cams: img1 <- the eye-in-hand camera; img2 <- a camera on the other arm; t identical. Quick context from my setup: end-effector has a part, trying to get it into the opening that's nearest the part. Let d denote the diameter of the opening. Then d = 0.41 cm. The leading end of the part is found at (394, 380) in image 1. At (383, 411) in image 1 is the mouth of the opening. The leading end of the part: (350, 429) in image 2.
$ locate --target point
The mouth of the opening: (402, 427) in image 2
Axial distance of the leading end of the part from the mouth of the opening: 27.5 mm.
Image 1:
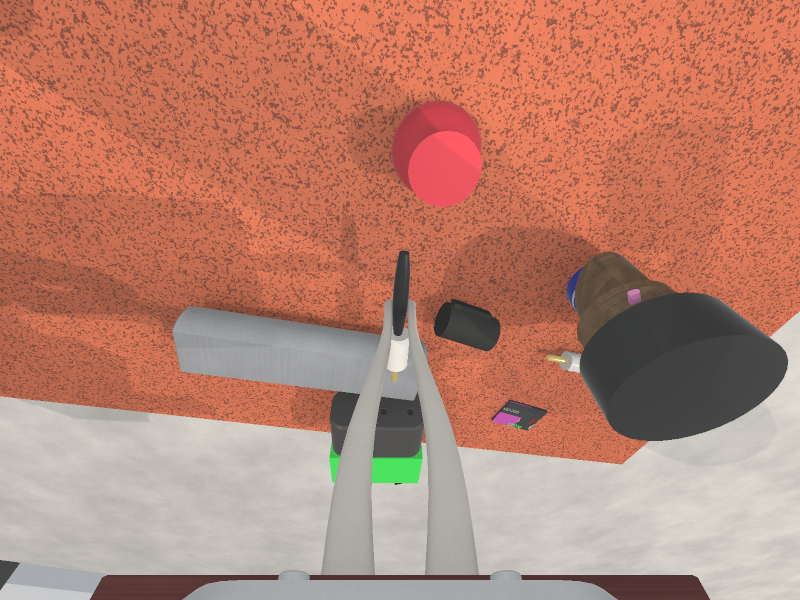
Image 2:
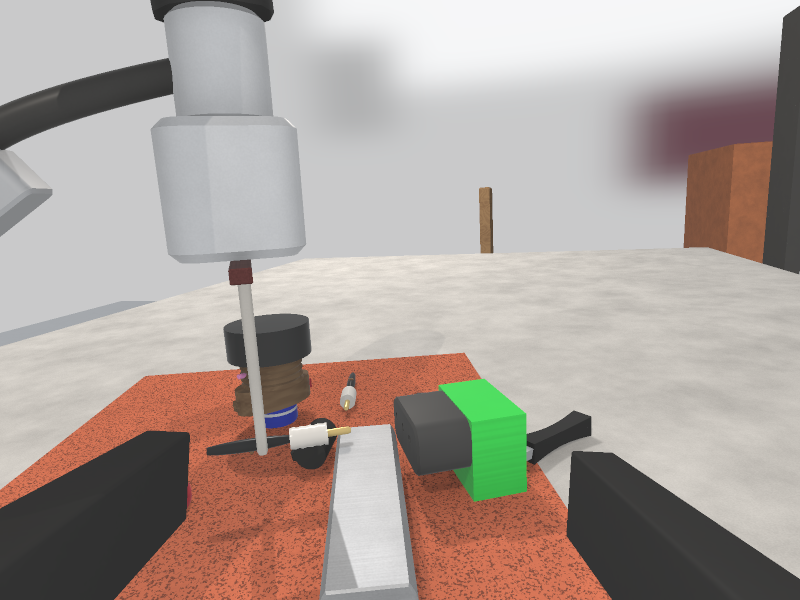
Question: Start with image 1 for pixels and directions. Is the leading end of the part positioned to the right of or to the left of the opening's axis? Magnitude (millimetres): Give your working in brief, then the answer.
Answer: Tip at (394, 380), opening at (383, 411)
Gap along the axis ≈ 27.5 mm
Pushed straight in, it lands at (391, 413)
Its miss has a component of 7.8 px to the right
Scale that way ≈ 1.8 px/mm
Offset = 7.8 / 1.8 = 4.3 mm
So: 4.3 mm right
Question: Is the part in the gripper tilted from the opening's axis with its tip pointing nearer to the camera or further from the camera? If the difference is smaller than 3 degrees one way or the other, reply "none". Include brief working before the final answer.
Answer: Tip at (394, 380)
50 mm back along its center line: (400, 300)
If it were straight, that would be at (400, 300)
The difference has a component of 0.0 px further from the camera
At about 1.4 px/mm, that's 0.0 / 1.4 = 0.0 mm
Its rear end leans asin(0.0 / 50) = 0° that way
So: none
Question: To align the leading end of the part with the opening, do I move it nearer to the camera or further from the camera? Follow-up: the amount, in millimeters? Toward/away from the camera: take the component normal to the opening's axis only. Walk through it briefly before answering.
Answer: Image 1: tip at (394, 380), opening at (383, 411)
Image 2: tip at (350, 429), opening at (402, 427)
Let g be the gap along the axis, d the offset away from image 1's camera, and s the offset to the right in image 1
s ≈ 4.3 mm
In image 1 it looks 15.3 mm out along the axis: 0.58 g + 0.81 d - 0.02 s = 15.3
In image 2 it looks 27.6 mm out along the axis: 0.98 g + 0.09 d + 0.17 s = 27.6
Solving: g = 27.5 mm, d = -0.7 mm
So: 0.7 mm further
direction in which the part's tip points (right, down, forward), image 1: [-0.06, 0.81, 0.59]
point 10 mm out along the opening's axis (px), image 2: (384, 430)
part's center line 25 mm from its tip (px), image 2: (303, 436)
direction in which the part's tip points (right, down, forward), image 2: [0.97, -0.10, 0.21]
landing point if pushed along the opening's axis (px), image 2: (400, 422)
